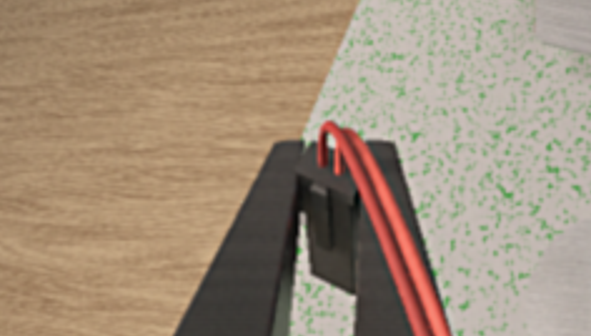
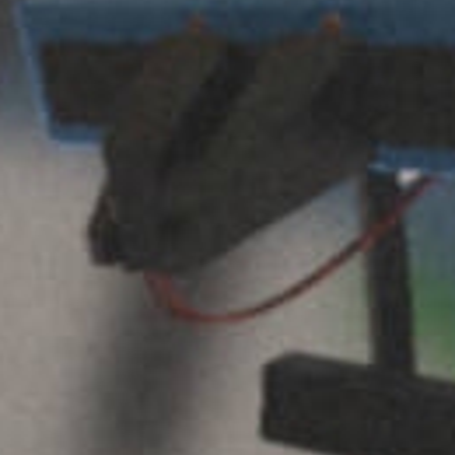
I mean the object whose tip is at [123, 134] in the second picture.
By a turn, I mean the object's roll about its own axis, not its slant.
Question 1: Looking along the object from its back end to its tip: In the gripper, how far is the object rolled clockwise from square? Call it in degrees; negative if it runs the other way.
24
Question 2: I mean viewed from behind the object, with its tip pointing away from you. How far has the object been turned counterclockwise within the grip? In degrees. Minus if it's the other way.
-24
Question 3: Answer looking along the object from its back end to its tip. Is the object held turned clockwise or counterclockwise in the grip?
Clockwise
